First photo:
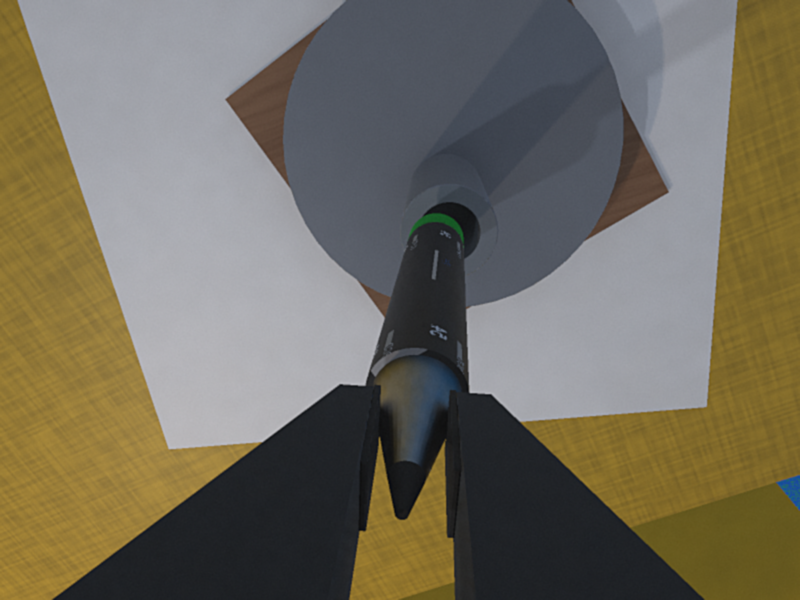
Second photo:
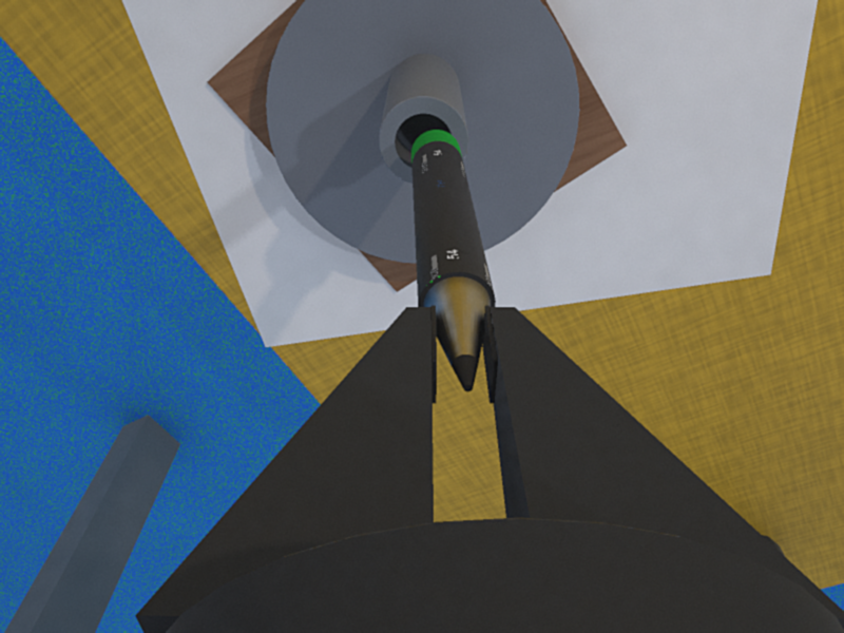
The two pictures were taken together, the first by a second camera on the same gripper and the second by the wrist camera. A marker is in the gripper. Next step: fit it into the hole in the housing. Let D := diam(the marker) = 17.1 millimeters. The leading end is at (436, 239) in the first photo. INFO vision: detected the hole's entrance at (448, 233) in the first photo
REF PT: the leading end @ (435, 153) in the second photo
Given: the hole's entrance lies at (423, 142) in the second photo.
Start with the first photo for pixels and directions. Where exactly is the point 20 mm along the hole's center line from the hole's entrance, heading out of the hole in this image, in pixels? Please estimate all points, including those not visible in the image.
(450, 250)

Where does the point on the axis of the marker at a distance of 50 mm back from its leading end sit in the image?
(429, 295)

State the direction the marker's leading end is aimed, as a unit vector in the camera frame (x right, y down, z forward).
[0.09, -0.37, 0.93]

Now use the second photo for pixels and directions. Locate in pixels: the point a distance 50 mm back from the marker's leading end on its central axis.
(444, 215)

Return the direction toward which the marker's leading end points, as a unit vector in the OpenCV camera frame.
[-0.03, -0.57, 0.82]

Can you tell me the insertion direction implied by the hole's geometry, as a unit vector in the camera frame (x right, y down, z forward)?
[0.01, -0.57, 0.82]

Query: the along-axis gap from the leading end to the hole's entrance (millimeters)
9.7 mm

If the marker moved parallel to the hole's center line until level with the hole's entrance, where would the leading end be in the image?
(435, 143)

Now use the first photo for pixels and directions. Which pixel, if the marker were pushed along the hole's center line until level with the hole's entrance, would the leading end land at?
(436, 231)

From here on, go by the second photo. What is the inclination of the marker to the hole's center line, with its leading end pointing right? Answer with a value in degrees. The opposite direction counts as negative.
-2

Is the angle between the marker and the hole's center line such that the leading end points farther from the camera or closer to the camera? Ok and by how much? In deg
0°

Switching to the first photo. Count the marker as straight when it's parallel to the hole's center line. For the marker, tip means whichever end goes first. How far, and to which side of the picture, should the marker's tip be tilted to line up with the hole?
2° to the left
